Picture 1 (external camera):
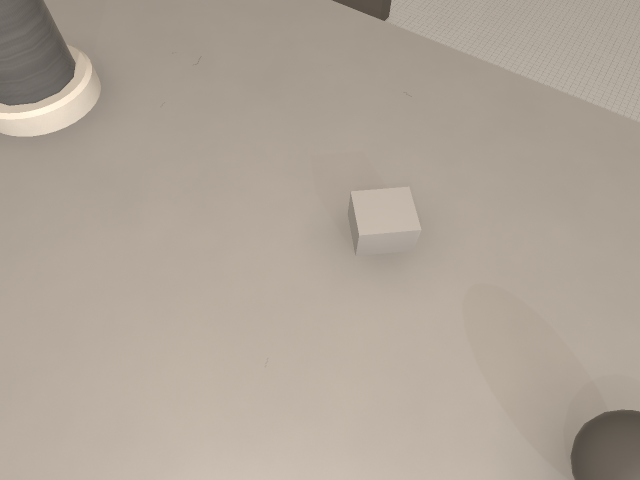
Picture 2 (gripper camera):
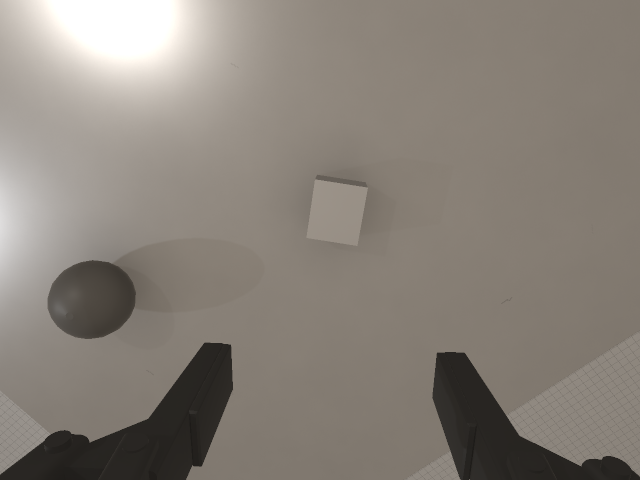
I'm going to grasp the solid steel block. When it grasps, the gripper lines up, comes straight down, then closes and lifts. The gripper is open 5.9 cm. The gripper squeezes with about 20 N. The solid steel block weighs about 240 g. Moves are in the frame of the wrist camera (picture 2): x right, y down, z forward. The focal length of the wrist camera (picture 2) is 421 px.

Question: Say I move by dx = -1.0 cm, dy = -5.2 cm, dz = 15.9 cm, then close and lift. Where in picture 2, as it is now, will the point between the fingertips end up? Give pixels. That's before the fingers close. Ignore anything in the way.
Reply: (310, 219)

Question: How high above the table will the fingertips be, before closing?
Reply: 0.9 cm

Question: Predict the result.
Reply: A finger hits the solid steel block on the way in.

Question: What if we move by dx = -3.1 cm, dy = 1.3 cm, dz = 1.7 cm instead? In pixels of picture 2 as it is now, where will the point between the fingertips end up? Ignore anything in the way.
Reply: (238, 393)

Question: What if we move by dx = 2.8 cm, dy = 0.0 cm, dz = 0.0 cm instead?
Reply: (428, 370)

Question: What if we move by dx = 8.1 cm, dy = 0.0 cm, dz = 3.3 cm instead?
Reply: (546, 342)

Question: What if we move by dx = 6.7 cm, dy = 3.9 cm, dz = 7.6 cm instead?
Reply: (469, 403)

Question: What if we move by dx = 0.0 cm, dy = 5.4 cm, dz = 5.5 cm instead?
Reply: (328, 456)

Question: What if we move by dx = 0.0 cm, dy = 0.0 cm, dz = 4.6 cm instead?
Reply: (329, 335)

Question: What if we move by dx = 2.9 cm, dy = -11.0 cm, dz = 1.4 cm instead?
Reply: (421, 19)
